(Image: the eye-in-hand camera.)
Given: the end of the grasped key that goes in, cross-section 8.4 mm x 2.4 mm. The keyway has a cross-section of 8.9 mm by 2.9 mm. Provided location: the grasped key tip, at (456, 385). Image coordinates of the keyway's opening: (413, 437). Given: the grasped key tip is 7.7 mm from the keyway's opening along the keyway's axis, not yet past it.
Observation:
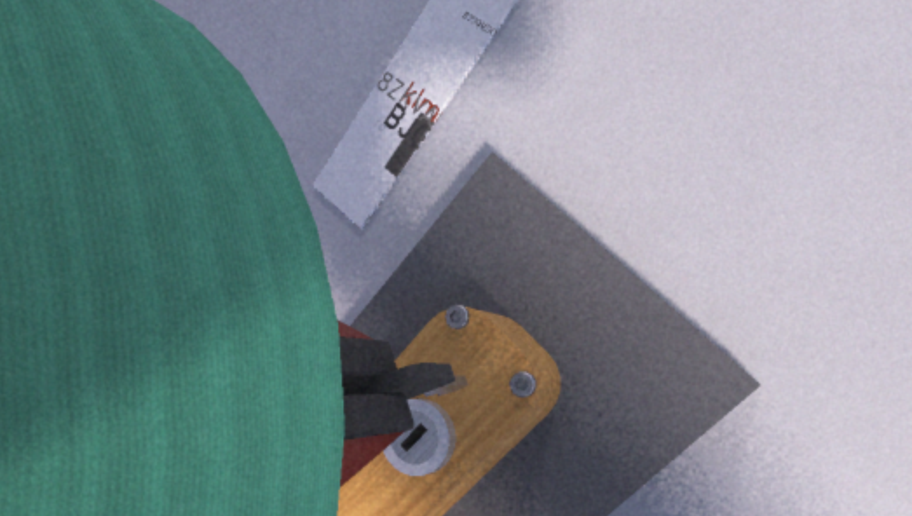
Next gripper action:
Turn the grasped key 25° counterclockwise, as seen from its back end. Move the grasped key 11.9 mm toward the bottom of the picture and 17.3 mm to the far side. Then push it straight in.
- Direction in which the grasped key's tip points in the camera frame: [0.51, 0.00, 0.86]
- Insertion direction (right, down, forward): [0.51, 0.00, 0.86]
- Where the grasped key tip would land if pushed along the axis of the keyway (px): (468, 385)
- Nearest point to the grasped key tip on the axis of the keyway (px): (400, 440)
